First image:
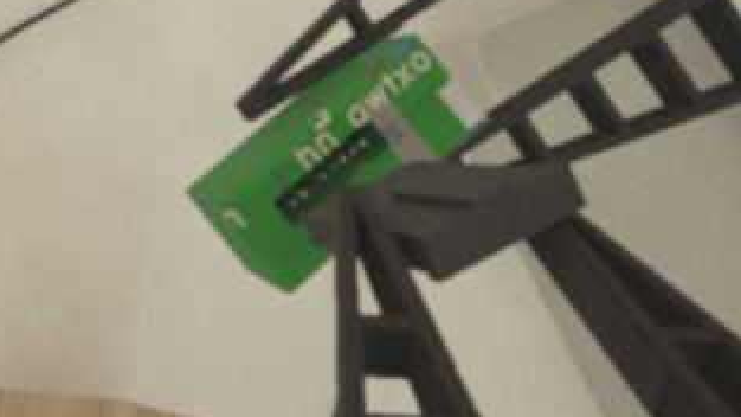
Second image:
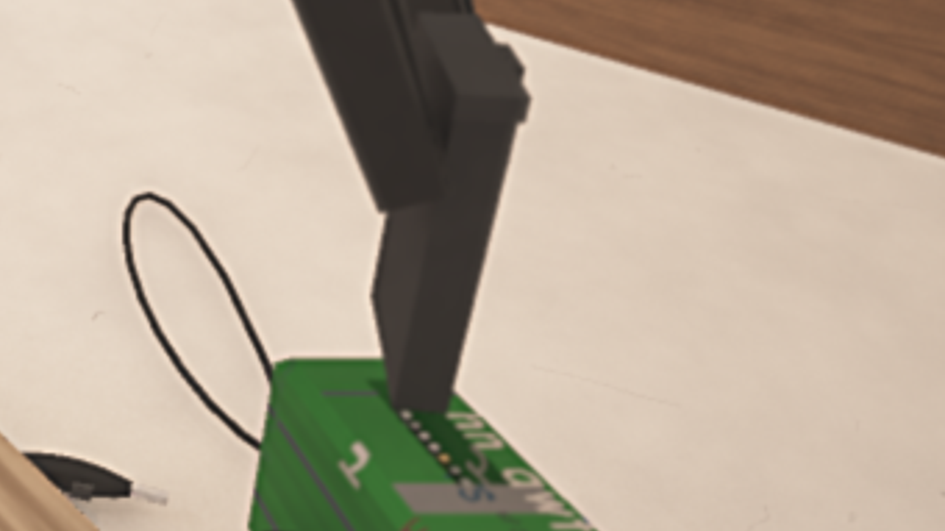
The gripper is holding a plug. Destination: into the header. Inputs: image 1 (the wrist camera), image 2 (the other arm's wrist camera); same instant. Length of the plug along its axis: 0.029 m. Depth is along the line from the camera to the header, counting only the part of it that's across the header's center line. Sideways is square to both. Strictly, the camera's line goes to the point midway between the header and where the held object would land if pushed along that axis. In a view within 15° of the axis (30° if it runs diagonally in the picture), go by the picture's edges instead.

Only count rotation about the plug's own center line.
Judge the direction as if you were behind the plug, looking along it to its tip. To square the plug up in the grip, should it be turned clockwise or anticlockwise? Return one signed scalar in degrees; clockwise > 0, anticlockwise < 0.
24
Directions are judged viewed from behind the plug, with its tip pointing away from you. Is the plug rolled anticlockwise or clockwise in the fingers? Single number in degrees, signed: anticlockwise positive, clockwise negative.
24
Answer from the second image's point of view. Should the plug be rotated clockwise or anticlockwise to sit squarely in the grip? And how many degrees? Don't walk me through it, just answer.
clockwise, 24 degrees
